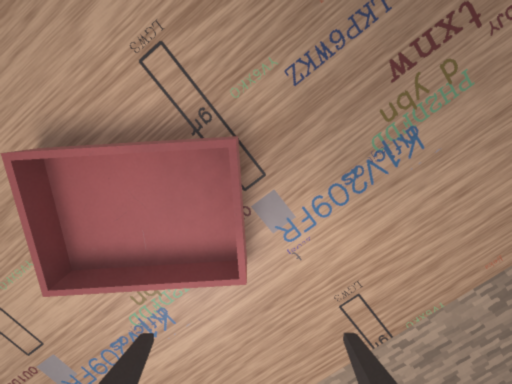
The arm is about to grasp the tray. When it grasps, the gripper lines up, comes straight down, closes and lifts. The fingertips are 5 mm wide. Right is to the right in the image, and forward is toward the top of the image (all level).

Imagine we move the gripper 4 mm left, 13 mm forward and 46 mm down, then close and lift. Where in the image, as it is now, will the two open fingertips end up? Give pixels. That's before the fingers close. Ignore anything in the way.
(172, 255) and (312, 256)

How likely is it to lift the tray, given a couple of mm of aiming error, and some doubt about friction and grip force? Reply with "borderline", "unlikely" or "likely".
borderline
